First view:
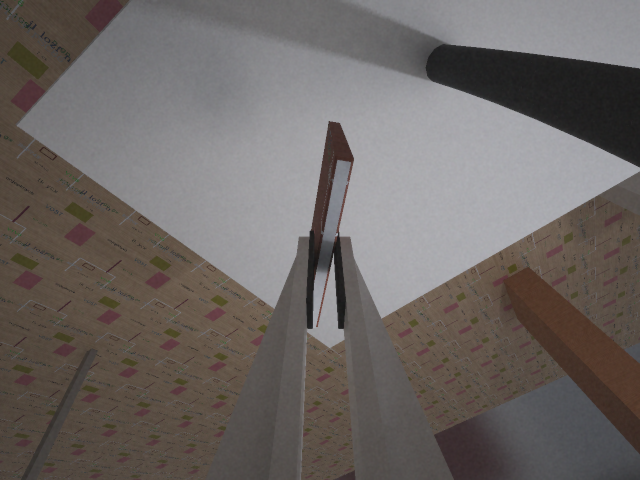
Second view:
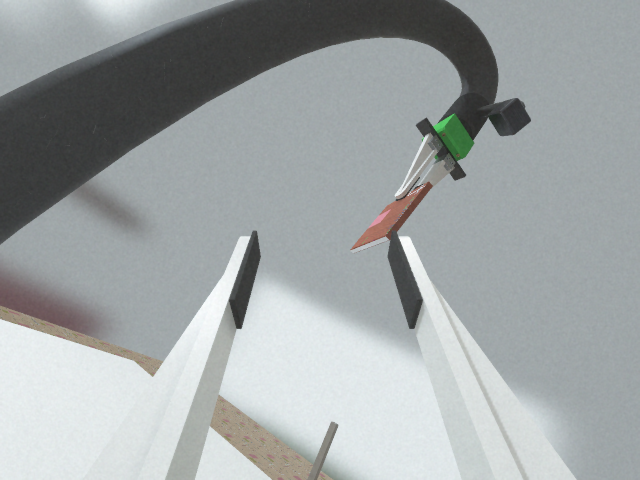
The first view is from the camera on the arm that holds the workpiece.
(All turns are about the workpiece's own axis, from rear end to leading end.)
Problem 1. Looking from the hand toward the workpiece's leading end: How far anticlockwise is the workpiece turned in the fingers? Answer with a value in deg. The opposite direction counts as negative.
-9.0
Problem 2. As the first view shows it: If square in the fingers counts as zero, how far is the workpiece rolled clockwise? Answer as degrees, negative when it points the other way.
+9.0
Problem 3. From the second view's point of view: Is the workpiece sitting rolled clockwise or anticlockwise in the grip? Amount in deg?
9.0° anticlockwise
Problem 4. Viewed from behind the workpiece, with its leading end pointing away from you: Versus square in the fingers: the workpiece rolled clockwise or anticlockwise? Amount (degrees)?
9.0° clockwise
